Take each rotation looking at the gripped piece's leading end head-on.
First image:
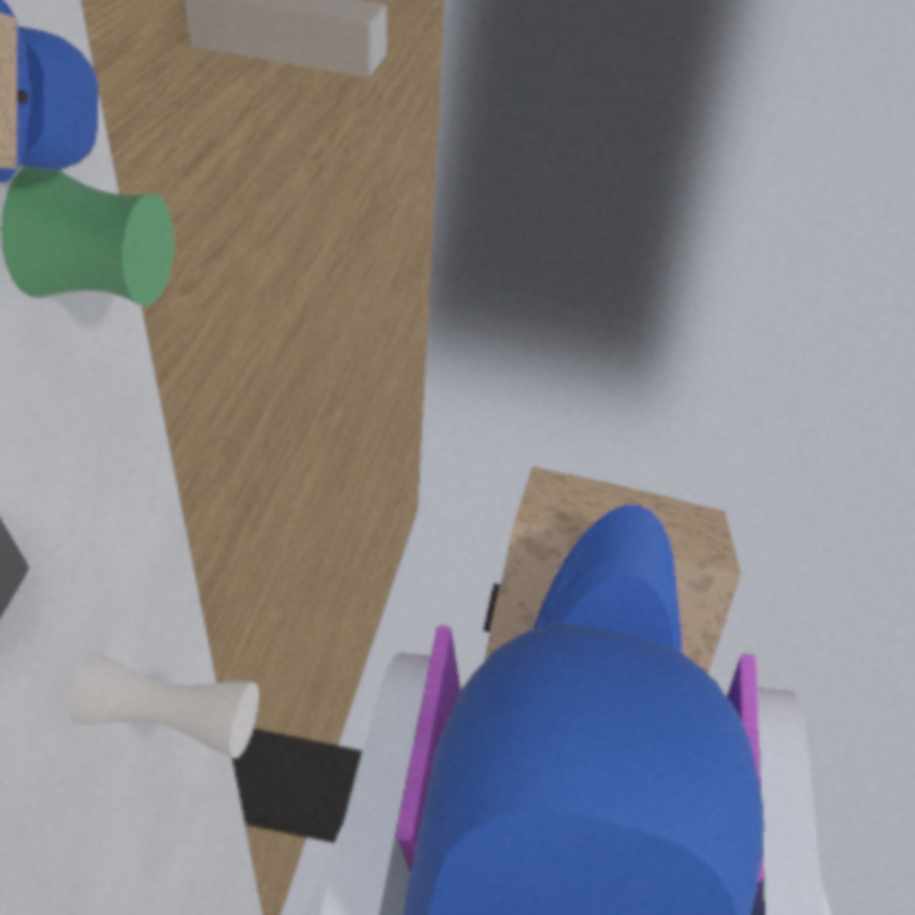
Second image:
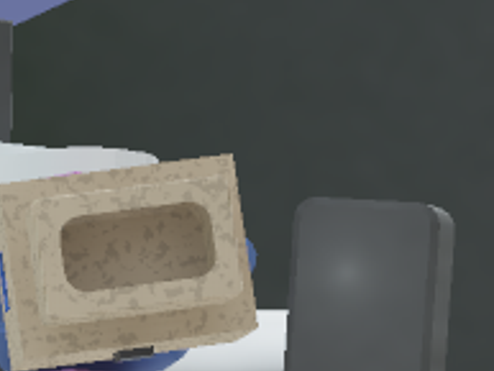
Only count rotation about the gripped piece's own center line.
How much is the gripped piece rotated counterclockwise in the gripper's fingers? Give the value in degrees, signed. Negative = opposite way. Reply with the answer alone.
9
